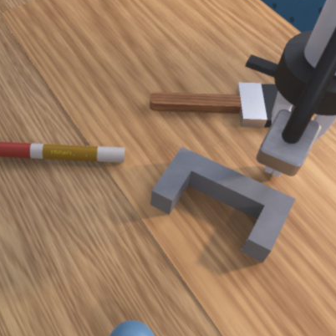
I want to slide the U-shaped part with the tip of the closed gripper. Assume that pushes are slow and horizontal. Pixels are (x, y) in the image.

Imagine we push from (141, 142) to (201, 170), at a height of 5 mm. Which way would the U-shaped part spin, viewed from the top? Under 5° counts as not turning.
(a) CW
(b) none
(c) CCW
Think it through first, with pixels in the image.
In the image, it goes mostly right.
The center of mass is at (223, 196). Projected to the push's height, it's at (221, 200).
The push's line passes above the center of mass.
Pushing right, above the center of mass, turns it clockwise.
Answer: a
